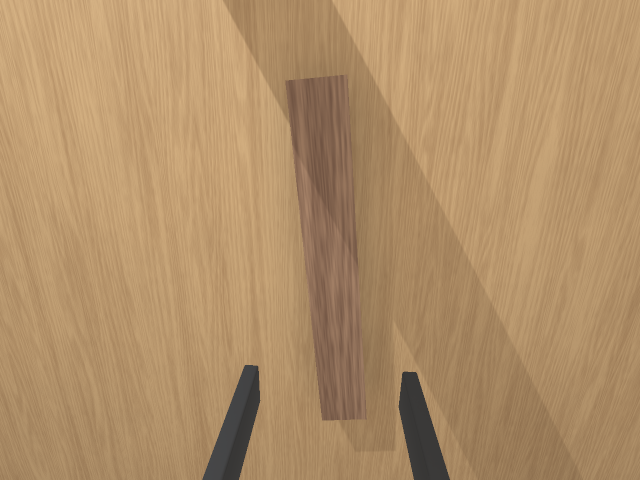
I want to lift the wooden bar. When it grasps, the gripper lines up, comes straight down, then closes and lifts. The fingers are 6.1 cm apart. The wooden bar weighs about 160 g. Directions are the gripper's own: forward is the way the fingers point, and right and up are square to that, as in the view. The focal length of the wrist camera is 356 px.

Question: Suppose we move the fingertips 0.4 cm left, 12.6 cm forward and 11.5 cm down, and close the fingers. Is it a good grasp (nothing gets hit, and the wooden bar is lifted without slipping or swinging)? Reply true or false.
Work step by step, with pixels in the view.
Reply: Open fingertips: [289, 386] and [359, 389]
Their height above the table: 0.2 cm
Way in: a finger hits the wooden bar at [363, 407].
Answer: false
